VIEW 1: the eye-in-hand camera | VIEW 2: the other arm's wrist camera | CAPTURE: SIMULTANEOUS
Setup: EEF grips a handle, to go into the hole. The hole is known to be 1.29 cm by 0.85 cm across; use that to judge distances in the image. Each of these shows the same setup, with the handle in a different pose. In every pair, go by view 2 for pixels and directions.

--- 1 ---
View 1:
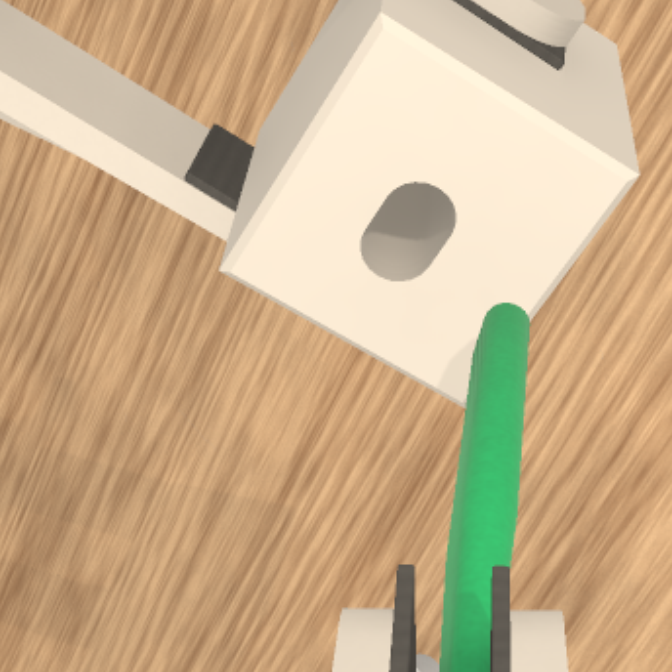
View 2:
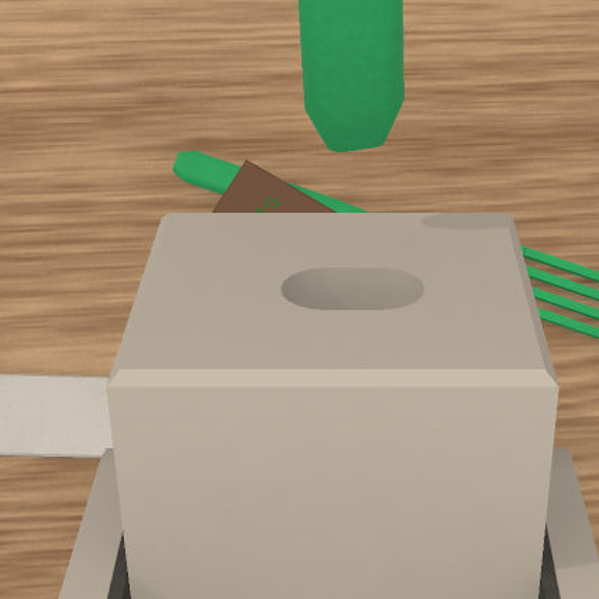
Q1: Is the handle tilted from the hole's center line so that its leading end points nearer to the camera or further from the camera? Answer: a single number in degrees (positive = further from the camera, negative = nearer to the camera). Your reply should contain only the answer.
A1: 5
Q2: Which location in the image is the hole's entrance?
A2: (352, 288)
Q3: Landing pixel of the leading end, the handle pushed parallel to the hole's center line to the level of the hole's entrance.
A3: (355, 229)
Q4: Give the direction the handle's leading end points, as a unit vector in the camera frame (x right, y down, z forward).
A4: [0.04, 0.81, 0.58]

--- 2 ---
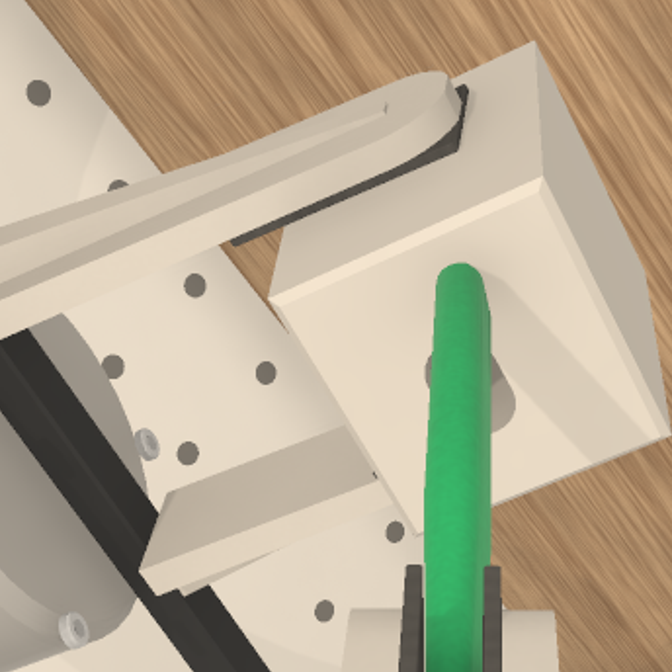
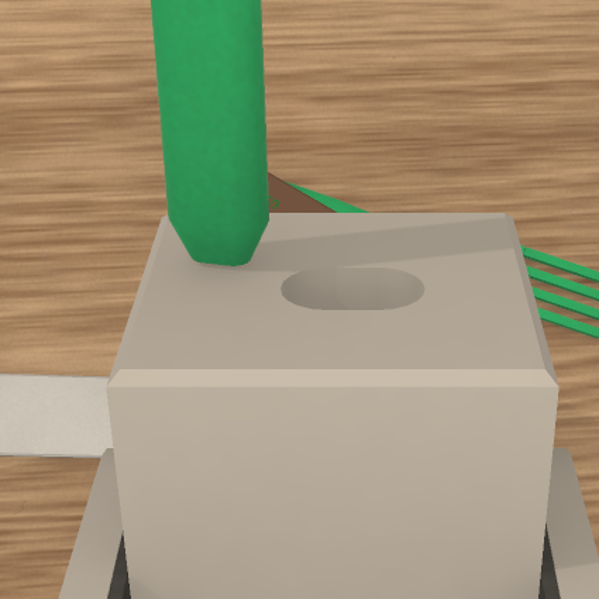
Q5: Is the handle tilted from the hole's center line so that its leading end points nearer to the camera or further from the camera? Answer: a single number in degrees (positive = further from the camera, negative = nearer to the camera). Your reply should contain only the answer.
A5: 0
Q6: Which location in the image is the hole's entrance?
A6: (352, 288)
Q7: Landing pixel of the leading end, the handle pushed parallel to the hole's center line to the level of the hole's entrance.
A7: (221, 262)
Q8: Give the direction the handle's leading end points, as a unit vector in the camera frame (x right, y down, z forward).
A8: [0.00, 0.86, 0.51]

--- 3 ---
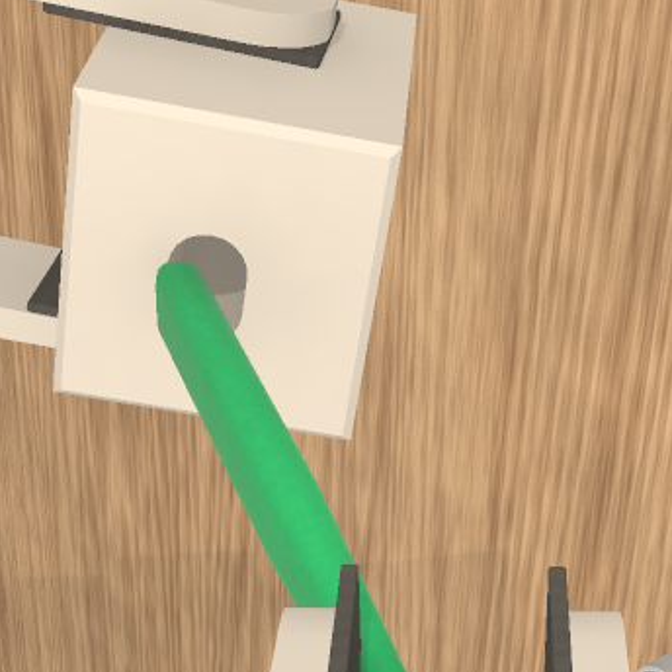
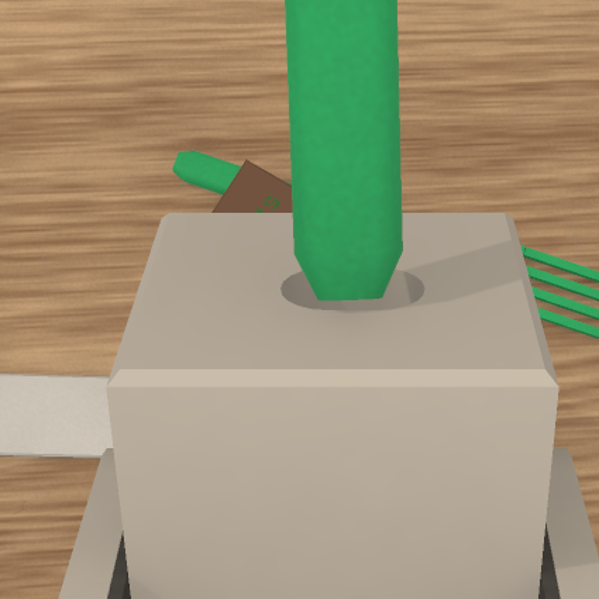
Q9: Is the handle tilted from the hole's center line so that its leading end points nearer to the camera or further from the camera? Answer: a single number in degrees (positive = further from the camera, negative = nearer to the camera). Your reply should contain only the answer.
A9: -22
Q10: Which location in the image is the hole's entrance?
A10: (352, 288)
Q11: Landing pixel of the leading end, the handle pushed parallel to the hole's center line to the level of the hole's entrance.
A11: (350, 306)
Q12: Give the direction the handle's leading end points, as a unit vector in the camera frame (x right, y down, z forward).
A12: [0.03, 0.99, 0.16]

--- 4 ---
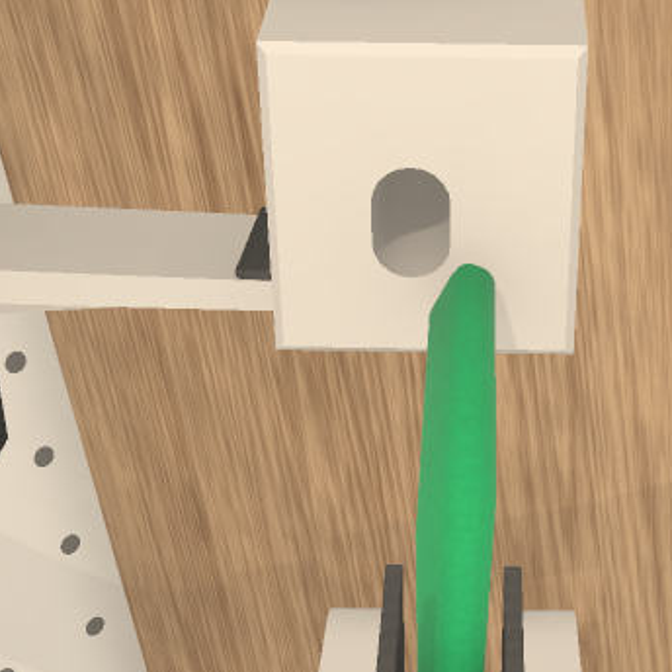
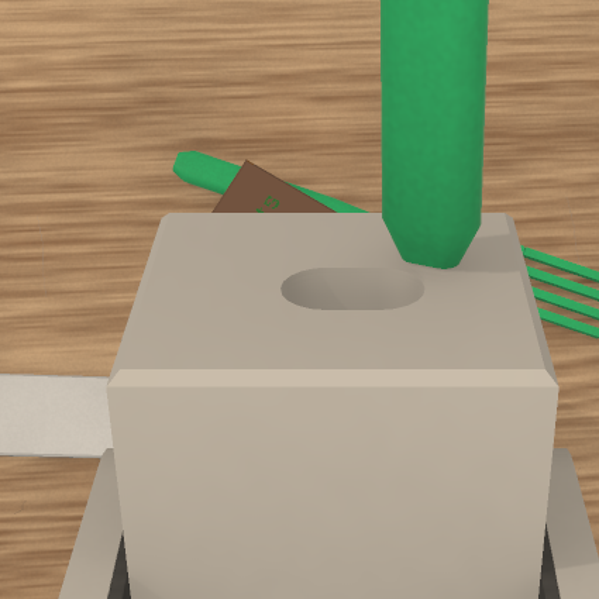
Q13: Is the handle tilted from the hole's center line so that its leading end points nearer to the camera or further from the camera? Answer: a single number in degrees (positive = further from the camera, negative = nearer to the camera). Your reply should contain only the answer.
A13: 0
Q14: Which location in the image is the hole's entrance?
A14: (352, 288)
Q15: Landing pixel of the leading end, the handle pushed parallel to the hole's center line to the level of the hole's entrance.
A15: (430, 261)
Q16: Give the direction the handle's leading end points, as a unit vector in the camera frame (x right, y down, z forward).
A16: [0.02, 0.86, 0.51]
